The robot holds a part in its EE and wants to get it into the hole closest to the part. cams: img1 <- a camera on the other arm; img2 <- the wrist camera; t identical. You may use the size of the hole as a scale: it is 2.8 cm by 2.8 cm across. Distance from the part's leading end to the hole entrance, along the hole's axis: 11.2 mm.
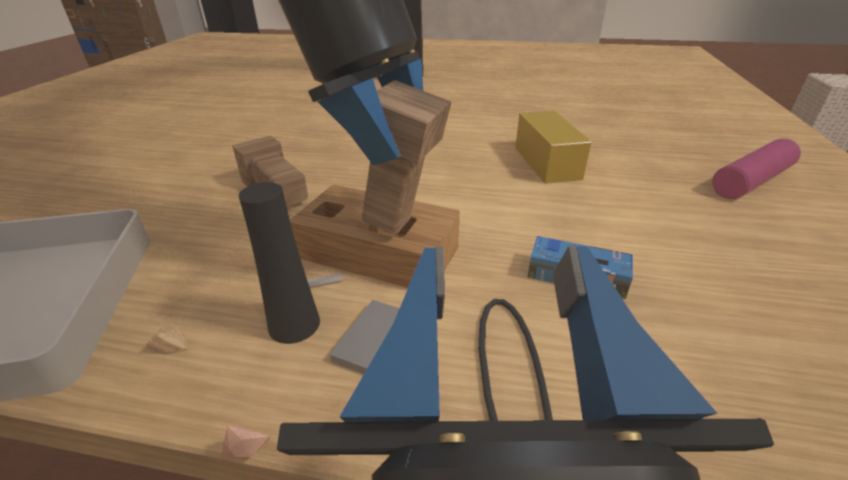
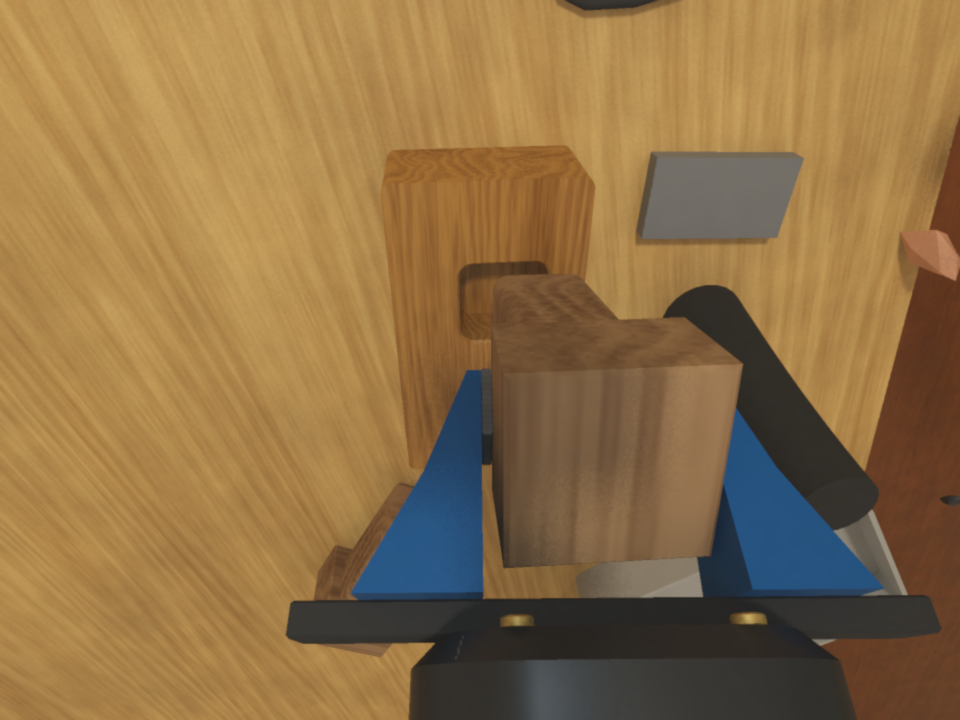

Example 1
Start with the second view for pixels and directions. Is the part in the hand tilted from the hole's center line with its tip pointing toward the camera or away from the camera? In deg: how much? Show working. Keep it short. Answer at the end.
If it were straight, the part would be seen about 33° from end-on
It's seen about 20° from end-on
Its back end leans 33 - 20 = 13° toward the camera, so its tip points away from the camera
=> away, 13°
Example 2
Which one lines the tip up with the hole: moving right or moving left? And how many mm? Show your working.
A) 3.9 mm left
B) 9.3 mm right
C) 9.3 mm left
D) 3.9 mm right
Tip at (538, 319), hole at (503, 303)
Gap along the axis ≈ 11.2 mm
Pushed straight in, it lands at (532, 301)
Its miss has a component of 29.1 px right
Scale that way ≈ 3.13 px/mm
Offset = 29.1 / 3.13 = 9.3 mm
=> C
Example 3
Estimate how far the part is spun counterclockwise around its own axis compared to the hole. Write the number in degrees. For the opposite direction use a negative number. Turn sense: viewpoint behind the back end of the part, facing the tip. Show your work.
Across its tip, its midline runs from (493, 320) to (583, 317)
Matched to the hole, that would run from (493, 320) to (583, 317)
So it's rolled about 0°
=> 0
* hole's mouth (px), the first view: (392, 223)
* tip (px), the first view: (386, 217)
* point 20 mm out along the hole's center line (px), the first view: (391, 199)
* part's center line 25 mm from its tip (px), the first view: (392, 187)
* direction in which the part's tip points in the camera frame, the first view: [-0.20, 0.75, 0.63]
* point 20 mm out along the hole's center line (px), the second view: (511, 337)
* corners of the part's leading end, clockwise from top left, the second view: (492, 276), (585, 273), (580, 359), (493, 362)
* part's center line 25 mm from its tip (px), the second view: (553, 348)
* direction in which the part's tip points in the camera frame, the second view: [-0.07, -0.38, 0.92]
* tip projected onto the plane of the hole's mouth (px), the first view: (387, 230)
